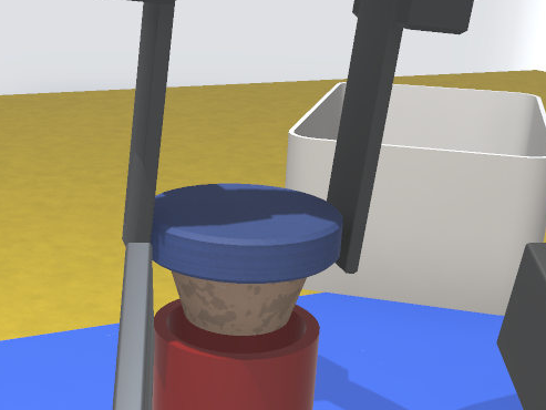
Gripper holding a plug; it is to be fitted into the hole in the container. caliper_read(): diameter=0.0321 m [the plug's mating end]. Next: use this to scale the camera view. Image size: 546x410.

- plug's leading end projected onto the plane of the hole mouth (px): [236, 323]
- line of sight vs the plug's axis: 67°
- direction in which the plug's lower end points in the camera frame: [-0.02, 0.93, 0.36]
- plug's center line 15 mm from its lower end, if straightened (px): [239, 253]
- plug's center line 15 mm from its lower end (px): [239, 253]
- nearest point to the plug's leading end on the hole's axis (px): [236, 313]
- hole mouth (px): [236, 322]
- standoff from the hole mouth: 2.3 mm
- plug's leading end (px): [236, 313]
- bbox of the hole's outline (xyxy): [166, 296, 305, 353]
